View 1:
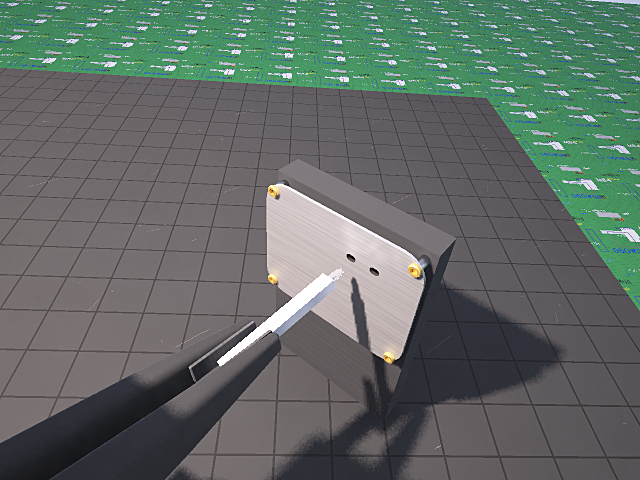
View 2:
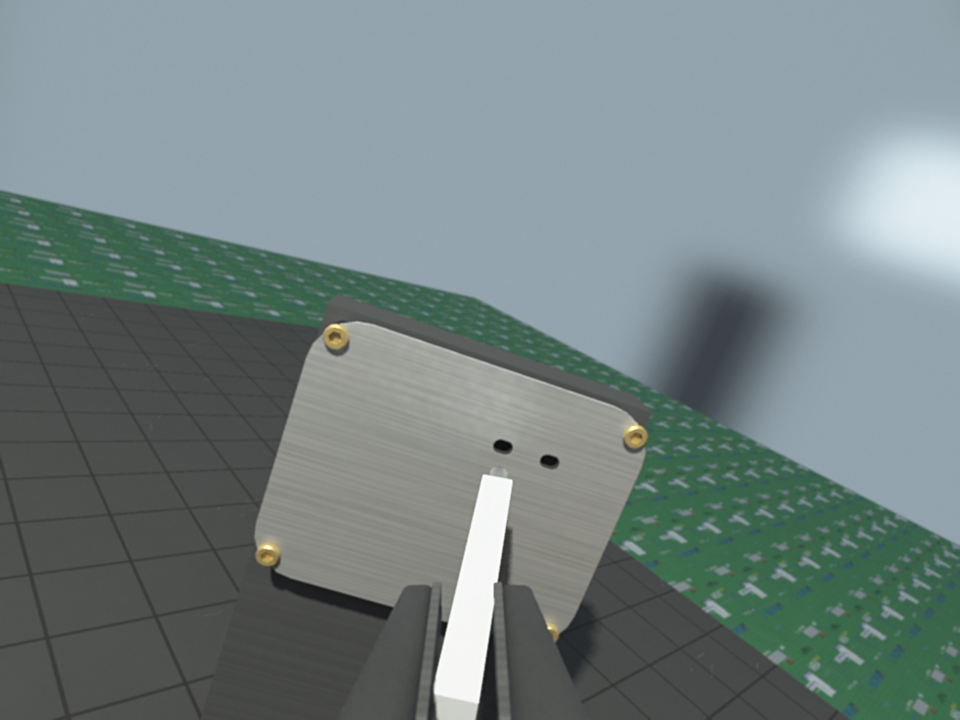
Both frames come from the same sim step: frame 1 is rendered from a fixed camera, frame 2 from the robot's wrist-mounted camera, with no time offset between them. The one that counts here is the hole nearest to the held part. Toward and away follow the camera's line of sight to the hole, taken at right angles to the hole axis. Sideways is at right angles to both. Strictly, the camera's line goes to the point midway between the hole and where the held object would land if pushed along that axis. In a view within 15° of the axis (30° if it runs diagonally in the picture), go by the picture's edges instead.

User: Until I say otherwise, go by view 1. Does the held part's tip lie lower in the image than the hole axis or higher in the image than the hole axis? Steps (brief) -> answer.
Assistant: Tip at [342, 270], hole at [350, 258]
Gap along the axis ≈ 6.3 mm
Pushed straight in, it lands at [349, 263]
Its miss has a component of 3.1 px toward the bottom of the picture
Scale that way ≈ 2.09 px/mm
Offset = 3.1 / 2.09 = 1.5 mm
Answer: lower

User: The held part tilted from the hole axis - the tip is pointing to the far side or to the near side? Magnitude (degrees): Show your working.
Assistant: If it were straight, the held part would be seen about 52° from end-on
It's seen about 66° from end-on
Its rear end leans 66 - 52 = 14° to the far side, so its tip points to the near side
Answer: near side, 14 degrees

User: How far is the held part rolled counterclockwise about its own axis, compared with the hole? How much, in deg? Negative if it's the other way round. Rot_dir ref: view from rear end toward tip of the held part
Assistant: 12

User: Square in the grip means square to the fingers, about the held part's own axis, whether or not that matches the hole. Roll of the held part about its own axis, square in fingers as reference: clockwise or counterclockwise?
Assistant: clockwise

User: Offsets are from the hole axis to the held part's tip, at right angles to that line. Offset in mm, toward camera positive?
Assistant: -3.1 mm

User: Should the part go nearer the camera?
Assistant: Yes
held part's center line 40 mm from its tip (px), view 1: [278, 324]
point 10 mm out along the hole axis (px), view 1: [338, 269]
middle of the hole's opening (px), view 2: [502, 446]
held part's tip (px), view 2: [499, 468]
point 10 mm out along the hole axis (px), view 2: [506, 462]
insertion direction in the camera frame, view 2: [-0.04, -0.25, 0.97]
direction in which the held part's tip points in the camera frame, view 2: [0.14, -0.38, 0.91]
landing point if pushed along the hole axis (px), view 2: [497, 458]

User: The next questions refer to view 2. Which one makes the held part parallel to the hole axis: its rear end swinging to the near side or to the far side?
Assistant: near side

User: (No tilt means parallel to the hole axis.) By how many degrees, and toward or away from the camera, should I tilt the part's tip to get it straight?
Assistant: 6 degrees, away from the camera.
